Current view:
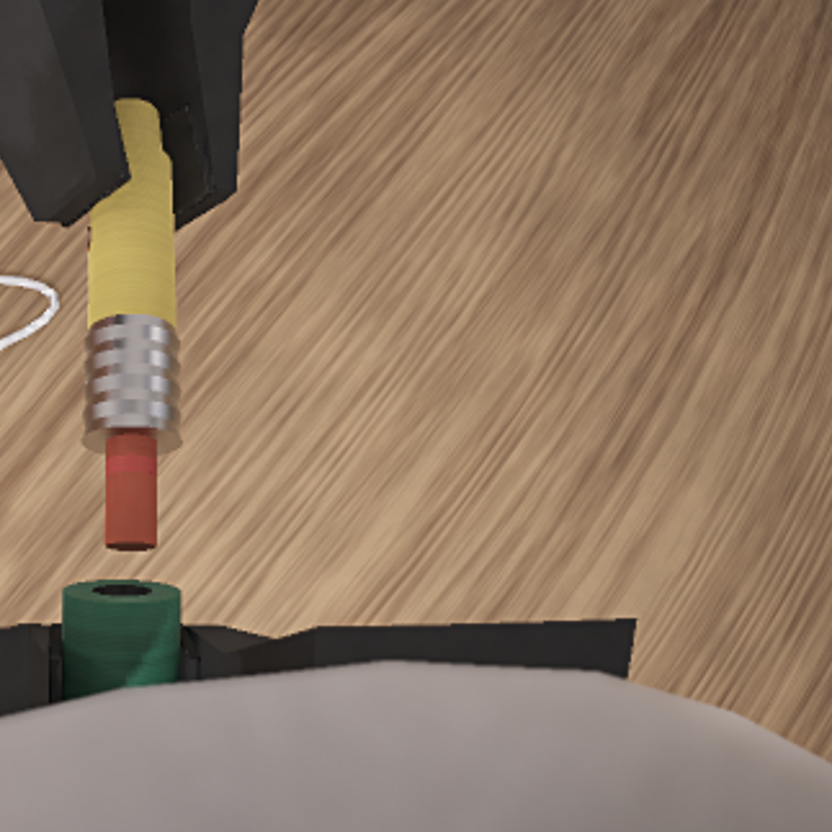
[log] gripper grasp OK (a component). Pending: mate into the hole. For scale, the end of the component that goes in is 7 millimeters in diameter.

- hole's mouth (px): (122, 590)
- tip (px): (130, 546)
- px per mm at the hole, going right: 7.7
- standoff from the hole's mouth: 5.5 mm
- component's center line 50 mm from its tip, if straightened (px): (132, 171)
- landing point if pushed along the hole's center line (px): (130, 588)
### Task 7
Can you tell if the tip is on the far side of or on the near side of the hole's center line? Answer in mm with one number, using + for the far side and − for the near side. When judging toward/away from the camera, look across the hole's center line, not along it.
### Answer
1.5
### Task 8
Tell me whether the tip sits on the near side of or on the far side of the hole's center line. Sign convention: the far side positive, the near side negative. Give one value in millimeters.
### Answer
1.5
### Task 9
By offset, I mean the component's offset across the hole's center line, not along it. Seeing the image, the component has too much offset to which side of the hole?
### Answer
The right
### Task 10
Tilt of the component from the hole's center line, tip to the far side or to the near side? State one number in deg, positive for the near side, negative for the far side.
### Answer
19
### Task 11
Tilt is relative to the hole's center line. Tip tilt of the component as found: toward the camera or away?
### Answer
As found, the tip is tilted 19° toward the camera.
